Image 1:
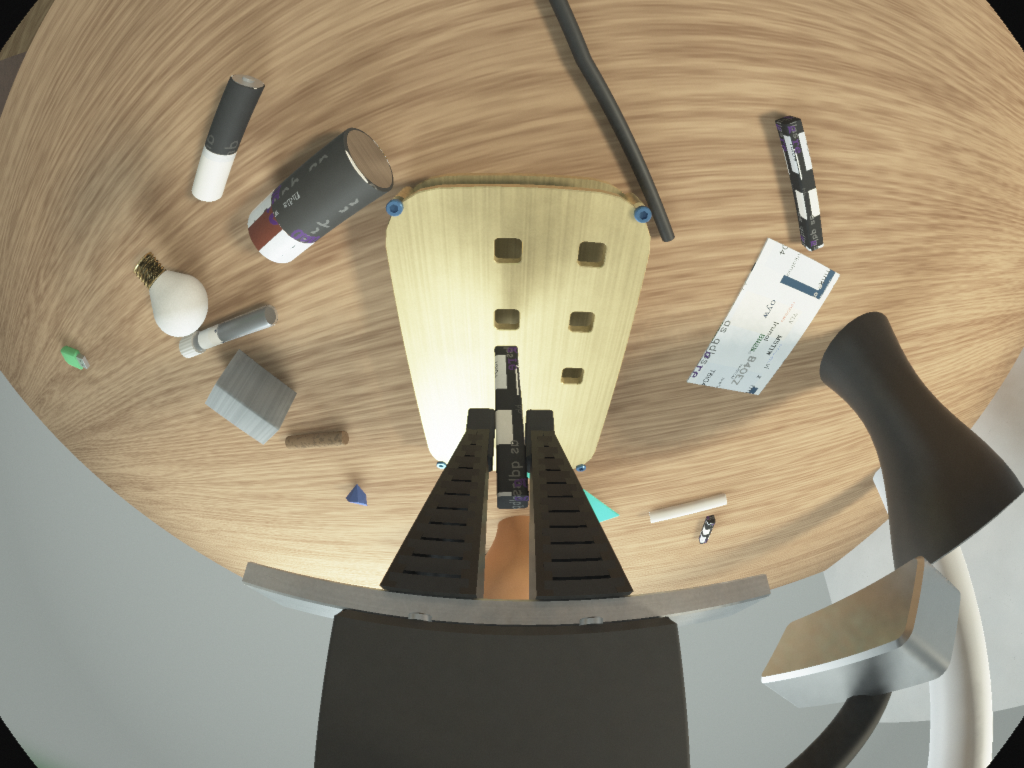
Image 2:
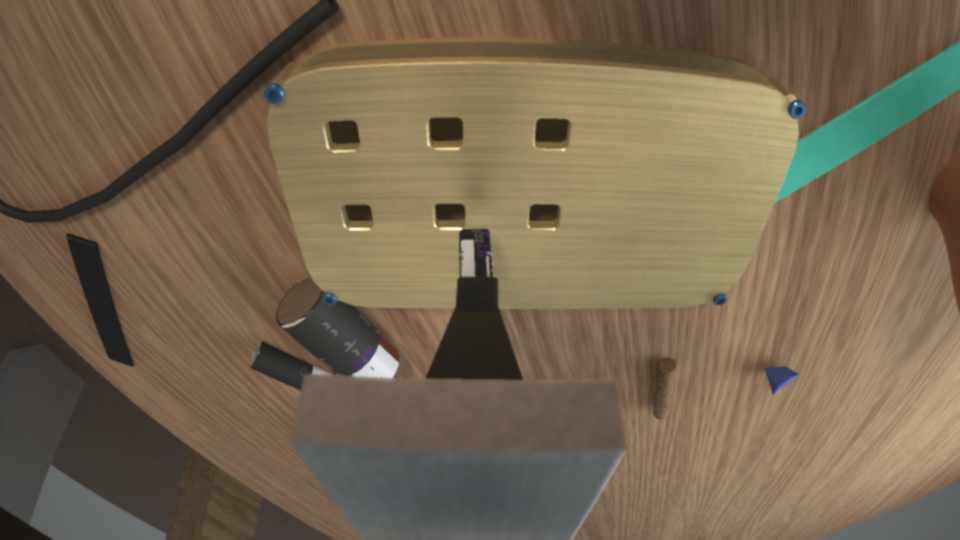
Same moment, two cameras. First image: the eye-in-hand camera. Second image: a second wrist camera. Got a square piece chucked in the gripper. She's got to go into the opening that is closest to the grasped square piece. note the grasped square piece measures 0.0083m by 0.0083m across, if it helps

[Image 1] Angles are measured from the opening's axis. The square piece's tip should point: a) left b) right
b
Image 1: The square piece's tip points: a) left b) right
a
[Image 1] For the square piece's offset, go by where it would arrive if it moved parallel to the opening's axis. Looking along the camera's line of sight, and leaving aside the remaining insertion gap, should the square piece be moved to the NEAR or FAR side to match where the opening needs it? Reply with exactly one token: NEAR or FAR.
NEAR
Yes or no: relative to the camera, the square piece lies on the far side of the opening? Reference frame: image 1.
Yes
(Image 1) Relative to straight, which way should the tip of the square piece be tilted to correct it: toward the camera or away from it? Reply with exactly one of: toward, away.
away
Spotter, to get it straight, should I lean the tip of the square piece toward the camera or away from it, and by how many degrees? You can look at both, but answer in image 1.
Away from the camera, 2°
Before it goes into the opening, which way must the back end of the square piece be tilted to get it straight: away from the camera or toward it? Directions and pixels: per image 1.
The back end must be tilted 2° toward the camera.
